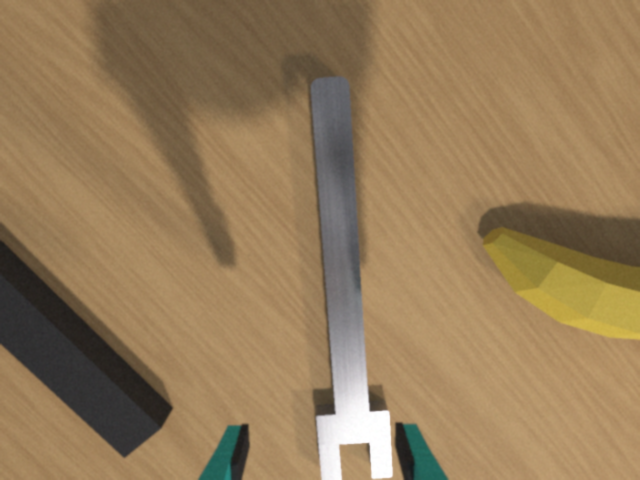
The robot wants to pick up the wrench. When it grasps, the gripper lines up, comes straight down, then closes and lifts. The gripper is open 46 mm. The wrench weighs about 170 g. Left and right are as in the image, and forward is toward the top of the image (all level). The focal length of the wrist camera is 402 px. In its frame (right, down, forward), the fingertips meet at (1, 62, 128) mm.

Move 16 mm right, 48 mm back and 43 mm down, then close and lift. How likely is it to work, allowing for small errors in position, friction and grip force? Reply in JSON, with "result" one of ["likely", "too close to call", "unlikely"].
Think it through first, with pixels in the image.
Open fingertips: (304, 464) and (407, 464)
Their height above the table: 4 mm
Way in: clear.
The fingers overlap it by 4 mm from their tips.
Width at the pads: 30 mm
Once gripped, the pads press on it head-on.
Weight: about 170 g
Center of mass: (345, 312), 72 mm horizontally from the middle of where it's gripped
The pads can hold that.
Answer: {"result": "likely"}
